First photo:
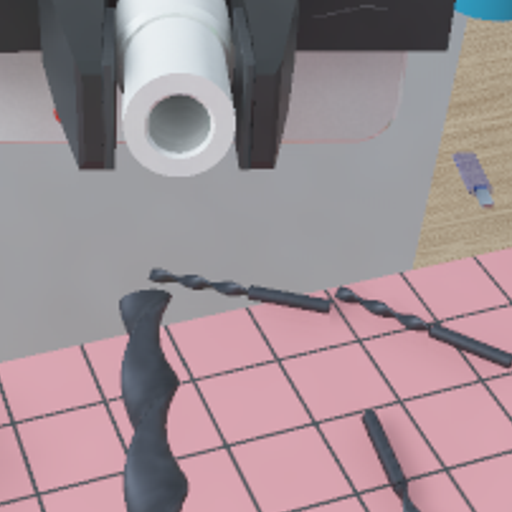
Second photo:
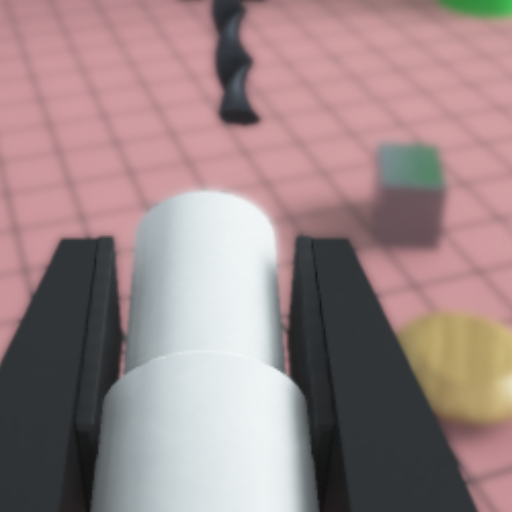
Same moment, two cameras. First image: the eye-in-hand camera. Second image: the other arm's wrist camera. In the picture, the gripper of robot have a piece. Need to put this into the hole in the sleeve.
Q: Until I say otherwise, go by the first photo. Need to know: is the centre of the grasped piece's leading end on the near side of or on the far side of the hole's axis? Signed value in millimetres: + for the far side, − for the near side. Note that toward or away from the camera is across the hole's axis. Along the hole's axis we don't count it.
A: +6.5
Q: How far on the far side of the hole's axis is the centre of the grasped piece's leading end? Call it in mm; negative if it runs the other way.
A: +6.5
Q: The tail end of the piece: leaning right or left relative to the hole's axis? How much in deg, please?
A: Right, 1°
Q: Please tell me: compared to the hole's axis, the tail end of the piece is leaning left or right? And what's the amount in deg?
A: Right, 1°
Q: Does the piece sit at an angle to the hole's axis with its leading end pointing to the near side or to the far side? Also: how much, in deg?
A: Near side, 2°
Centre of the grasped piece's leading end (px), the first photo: (145, 299)
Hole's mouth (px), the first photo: (179, 126)
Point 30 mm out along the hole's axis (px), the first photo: (189, 251)
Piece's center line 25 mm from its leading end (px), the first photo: (154, 459)
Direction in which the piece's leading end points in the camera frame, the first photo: [-0.05, -0.63, 0.77]
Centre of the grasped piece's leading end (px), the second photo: (239, 118)
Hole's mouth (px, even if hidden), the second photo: (204, 243)
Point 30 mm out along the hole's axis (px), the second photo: (204, 70)
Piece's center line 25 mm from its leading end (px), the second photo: (230, 21)
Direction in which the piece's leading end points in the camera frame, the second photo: [0.02, 0.57, -0.82]
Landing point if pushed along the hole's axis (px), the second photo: (248, 289)
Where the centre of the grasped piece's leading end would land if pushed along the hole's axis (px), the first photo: (143, 175)
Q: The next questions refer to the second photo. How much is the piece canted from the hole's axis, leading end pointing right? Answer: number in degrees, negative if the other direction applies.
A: +1
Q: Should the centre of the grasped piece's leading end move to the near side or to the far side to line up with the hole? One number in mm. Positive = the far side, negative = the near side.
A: -6.8
